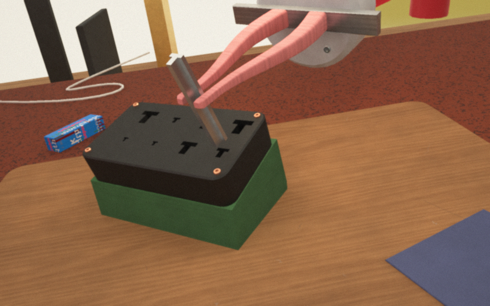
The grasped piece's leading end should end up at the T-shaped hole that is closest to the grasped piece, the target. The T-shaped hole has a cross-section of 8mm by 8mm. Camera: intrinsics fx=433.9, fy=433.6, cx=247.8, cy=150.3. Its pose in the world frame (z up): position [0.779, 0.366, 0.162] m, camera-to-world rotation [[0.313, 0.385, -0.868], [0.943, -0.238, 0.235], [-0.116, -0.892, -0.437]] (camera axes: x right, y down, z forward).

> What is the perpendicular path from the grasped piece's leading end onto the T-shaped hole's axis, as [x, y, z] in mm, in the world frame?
[0.8, -1.0, -0.3]
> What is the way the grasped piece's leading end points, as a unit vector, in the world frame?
[-0.28, 0.31, -0.91]
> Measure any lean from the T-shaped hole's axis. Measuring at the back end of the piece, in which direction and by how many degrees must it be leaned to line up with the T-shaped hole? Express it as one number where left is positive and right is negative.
-7°
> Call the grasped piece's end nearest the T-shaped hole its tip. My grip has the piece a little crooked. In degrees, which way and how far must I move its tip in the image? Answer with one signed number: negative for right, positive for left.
7°
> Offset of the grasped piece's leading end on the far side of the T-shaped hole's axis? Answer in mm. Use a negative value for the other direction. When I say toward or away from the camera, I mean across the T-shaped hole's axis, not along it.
1
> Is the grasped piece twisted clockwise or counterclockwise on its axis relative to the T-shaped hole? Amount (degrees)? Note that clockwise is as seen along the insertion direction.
Unclear from this view: somewhere between 11° clockwise and 19° counterclockwise. A closer look or another angle would help.
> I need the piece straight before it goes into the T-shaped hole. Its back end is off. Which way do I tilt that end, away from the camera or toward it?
Away from the camera.
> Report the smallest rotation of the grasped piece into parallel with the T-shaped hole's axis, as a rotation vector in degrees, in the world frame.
[-8, -7, 0]
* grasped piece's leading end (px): [218, 141]
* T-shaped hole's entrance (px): [220, 152]
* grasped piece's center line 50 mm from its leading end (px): [181, 74]
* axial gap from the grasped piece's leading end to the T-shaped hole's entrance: 7 mm
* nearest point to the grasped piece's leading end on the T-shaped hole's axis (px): [217, 143]
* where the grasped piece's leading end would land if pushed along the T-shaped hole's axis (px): [222, 151]
